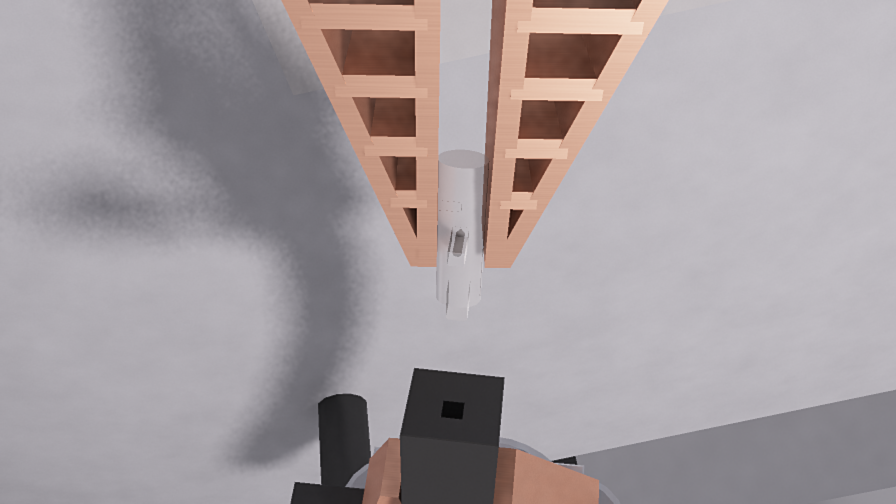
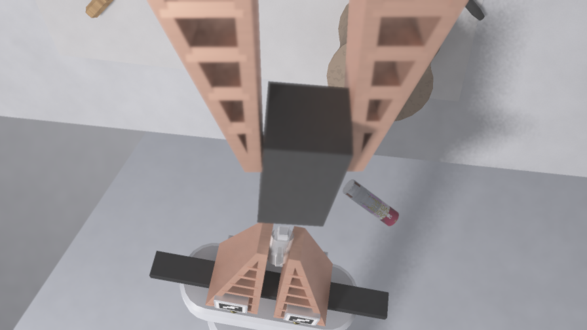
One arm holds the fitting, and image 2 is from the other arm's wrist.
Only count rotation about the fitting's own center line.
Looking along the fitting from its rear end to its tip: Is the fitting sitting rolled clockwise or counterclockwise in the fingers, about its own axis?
Clockwise
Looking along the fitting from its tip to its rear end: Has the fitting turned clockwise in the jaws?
No
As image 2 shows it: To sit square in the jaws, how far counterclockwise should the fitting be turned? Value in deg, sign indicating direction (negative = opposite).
-7.2
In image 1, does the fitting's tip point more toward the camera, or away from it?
Away
